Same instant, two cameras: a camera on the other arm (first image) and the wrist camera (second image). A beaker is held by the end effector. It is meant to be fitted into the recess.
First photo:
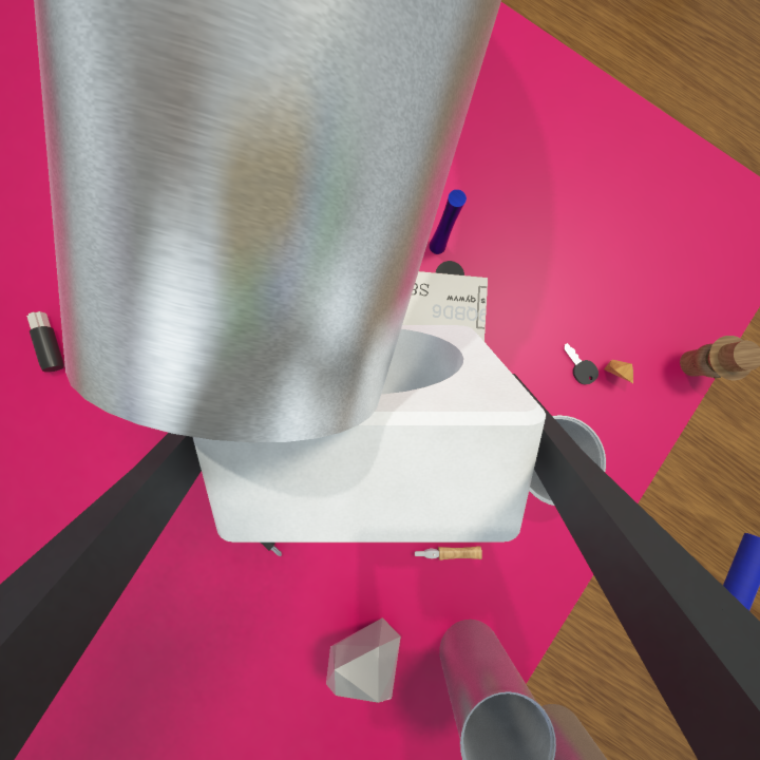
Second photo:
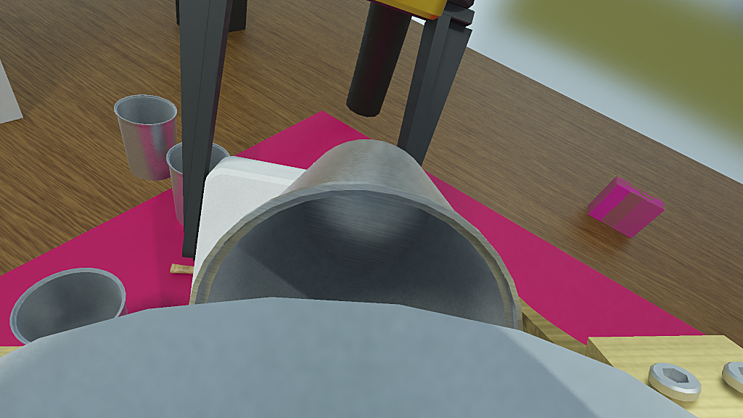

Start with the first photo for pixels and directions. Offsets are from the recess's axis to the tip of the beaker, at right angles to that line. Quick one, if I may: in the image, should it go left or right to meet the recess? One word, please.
right
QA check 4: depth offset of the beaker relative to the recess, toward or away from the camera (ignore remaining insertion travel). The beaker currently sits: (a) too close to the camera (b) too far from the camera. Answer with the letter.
a
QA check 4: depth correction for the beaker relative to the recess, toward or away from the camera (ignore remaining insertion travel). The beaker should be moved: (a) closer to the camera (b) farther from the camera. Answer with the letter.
b
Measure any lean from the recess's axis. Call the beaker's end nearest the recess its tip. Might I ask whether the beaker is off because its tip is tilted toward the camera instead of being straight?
Yes
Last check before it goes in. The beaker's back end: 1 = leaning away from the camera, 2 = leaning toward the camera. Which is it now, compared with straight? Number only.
1
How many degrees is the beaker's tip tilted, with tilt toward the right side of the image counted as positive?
-15°
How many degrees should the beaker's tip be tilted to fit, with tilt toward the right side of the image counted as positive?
15°
